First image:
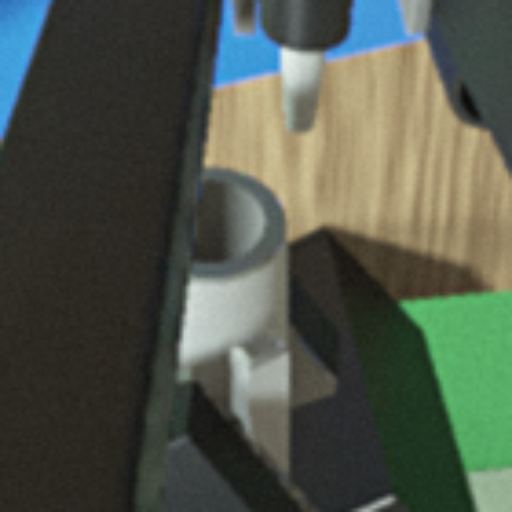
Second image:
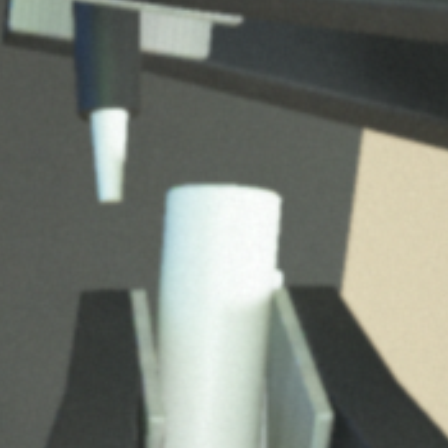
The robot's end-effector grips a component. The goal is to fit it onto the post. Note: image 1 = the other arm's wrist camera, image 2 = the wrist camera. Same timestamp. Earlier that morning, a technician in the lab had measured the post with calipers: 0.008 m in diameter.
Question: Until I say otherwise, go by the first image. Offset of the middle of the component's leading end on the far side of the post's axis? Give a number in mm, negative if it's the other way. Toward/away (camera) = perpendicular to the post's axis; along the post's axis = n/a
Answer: -11

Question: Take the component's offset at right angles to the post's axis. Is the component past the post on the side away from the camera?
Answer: No

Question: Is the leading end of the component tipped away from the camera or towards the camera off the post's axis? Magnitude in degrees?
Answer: 5 degrees towards

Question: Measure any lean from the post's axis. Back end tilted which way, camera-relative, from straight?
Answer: Away from the camera.

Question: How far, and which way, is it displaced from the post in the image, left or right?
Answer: 7 mm left

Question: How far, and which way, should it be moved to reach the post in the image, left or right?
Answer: 7 mm right

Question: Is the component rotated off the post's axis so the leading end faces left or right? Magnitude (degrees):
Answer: 2 degrees left

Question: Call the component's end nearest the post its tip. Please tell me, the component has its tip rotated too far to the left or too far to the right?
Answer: Too far to the left.
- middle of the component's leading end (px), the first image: [208, 220]
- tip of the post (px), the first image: [299, 124]
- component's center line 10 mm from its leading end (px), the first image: [212, 307]
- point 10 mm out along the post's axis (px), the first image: [294, 217]
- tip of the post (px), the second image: [110, 200]
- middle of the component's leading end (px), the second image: [223, 194]
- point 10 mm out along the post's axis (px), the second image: [112, 288]
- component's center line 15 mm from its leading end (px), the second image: [212, 332]
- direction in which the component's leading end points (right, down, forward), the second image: [0.08, -1.00, -0.01]
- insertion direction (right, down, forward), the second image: [-0.02, -1.00, 0.03]
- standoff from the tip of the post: 1 mm
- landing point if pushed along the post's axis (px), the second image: [223, 187]
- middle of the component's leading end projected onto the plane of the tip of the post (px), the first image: [209, 213]

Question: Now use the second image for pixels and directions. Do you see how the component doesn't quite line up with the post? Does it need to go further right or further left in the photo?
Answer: It needs to go further left.

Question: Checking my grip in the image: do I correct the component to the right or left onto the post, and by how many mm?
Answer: Left, 12 mm
